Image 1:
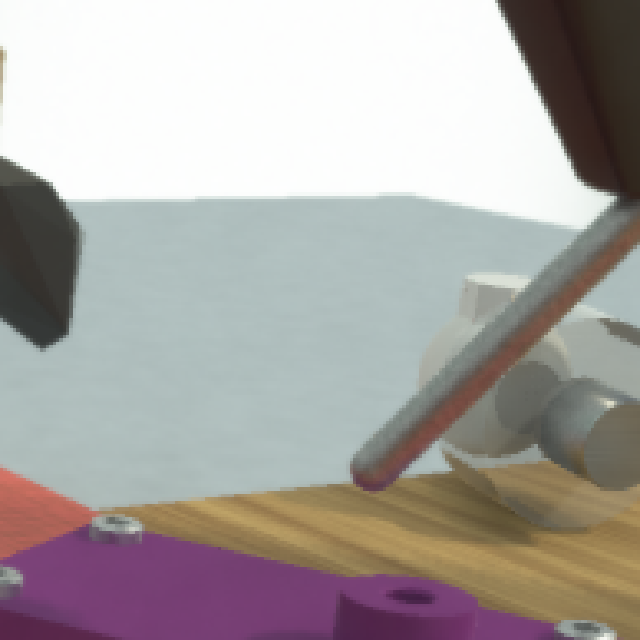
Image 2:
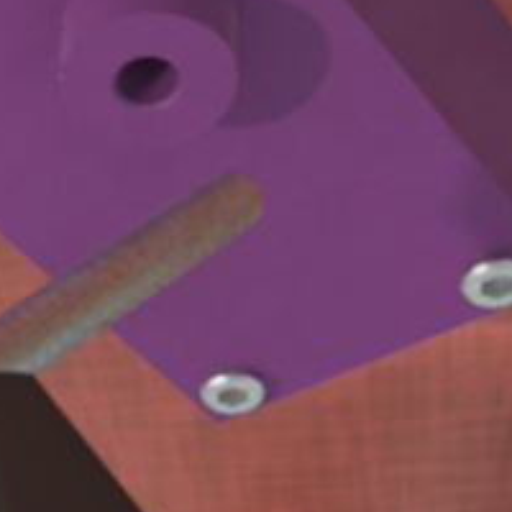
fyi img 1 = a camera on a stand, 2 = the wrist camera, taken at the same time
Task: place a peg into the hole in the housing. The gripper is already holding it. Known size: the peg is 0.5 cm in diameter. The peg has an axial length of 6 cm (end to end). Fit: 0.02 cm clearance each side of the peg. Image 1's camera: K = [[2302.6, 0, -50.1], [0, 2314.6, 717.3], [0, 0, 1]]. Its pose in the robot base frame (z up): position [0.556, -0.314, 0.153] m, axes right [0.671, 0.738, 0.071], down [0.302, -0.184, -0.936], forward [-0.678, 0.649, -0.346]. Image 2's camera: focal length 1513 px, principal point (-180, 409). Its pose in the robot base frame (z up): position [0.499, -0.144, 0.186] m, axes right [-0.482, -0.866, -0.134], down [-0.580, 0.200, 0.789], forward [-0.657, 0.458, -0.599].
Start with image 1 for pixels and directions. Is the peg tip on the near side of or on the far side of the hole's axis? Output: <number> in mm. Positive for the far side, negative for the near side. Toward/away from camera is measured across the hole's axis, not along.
-3.6
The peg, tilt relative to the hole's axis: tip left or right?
Left
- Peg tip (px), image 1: (356, 484)
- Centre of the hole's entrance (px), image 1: (409, 595)
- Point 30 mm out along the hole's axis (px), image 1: (449, 315)
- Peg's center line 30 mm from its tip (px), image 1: (573, 273)
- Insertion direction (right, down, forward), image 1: [-0.07, 0.94, 0.35]
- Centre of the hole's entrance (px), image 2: (147, 84)
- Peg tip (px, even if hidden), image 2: (246, 190)
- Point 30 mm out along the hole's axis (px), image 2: (145, 353)
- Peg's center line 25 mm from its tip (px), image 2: (60, 315)
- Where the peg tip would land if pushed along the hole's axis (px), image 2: (241, 89)
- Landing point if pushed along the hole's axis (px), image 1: (341, 595)
